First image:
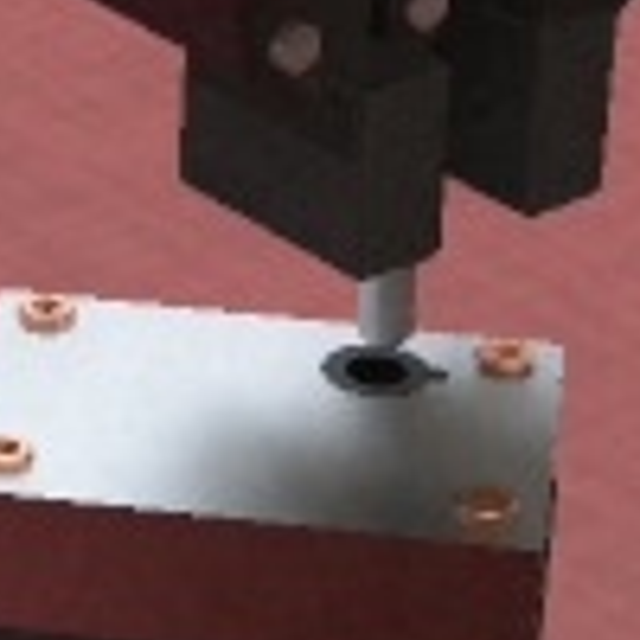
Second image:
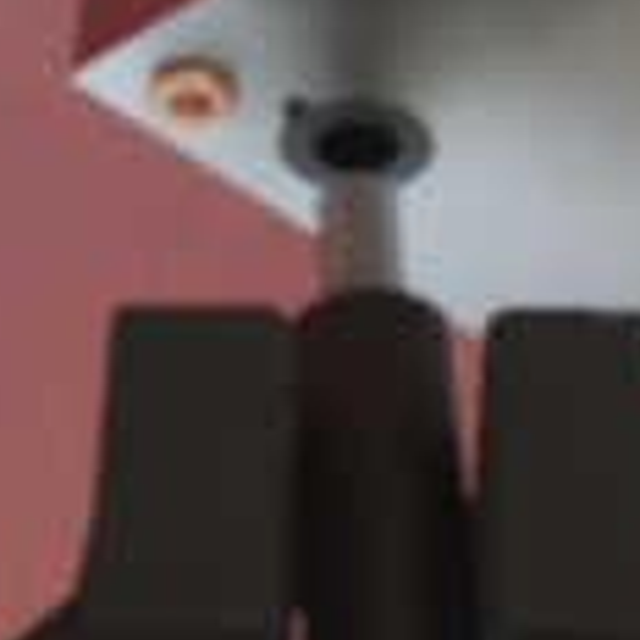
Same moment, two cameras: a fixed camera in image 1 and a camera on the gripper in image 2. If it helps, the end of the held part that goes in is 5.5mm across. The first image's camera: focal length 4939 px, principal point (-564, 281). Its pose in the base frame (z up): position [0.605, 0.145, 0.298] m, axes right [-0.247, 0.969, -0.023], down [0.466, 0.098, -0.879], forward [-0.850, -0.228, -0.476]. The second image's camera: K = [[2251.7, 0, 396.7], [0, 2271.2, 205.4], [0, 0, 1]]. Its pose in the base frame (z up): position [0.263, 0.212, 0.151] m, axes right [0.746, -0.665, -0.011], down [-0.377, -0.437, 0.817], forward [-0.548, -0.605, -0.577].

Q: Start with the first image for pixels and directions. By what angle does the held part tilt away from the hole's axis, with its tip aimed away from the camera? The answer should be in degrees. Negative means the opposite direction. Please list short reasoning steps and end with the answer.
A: Tip at (385, 337)
10 mm back along its center line: (386, 249)
If it were straight, that would be at (392, 245)
The difference has a component of 3.3 px toward the camera
At about 4.89 px/mm, that's 3.3 / 4.89 = 0.7 mm
Its tail end leans asin(0.7 / 10) = 4° that way, so its tip points away from the camera
Answer: 4

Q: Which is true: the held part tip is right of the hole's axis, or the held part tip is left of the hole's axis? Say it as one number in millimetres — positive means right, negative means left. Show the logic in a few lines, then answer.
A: Tip at (385, 337), hole at (376, 371)
Gap along the axis ≈ 4.2 mm
Pushed straight in, it lands at (382, 375)
Its miss has a component of 6.8 px right
Scale that way ≈ 10.53 px/mm
Offset = 6.8 / 10.53 = 0.6 mm
Answer: 0.6

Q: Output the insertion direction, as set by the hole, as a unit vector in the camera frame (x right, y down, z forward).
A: [0.02, 0.88, 0.48]

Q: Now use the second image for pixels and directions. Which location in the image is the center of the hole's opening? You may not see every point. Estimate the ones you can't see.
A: (356, 147)

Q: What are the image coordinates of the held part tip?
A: (356, 190)

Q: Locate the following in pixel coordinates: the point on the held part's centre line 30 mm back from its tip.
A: (389, 614)

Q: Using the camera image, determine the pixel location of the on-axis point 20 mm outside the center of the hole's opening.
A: (349, 410)

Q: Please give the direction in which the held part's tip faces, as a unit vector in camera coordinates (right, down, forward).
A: [-0.08, -0.81, 0.58]

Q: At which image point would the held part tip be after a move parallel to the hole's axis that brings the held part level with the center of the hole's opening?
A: (357, 138)
